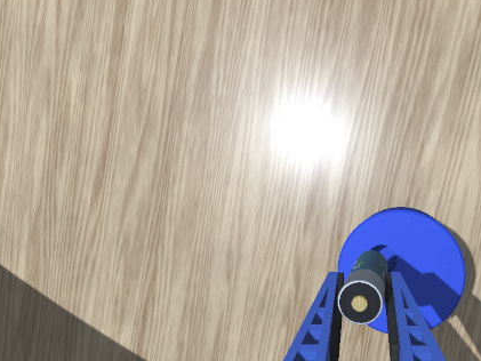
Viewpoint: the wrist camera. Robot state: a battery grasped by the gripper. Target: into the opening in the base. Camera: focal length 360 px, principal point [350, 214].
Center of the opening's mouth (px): [381, 259]
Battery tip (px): [371, 265]
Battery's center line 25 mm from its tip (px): [366, 281]
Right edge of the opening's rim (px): [396, 260]
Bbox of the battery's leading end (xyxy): [355, 250, 387, 281]
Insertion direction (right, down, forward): [0.15, -0.06, 0.99]
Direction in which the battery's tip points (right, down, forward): [0.13, -0.09, 0.99]
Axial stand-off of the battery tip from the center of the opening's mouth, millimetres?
Unclear when looking along the axis: roughly 12 to 32 mm. A look from the side would settle it.
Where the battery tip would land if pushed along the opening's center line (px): [375, 256]
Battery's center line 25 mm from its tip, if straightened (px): [366, 279]
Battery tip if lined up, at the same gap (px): [378, 269]
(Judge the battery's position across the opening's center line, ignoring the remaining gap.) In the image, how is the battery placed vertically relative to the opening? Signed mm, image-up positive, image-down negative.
+1.7 mm
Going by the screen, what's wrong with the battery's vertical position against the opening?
It's high
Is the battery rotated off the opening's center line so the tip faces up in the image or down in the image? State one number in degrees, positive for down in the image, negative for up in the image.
-1
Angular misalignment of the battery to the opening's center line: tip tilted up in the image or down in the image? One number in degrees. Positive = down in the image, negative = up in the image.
-1
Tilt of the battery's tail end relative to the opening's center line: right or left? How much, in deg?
1 deg right
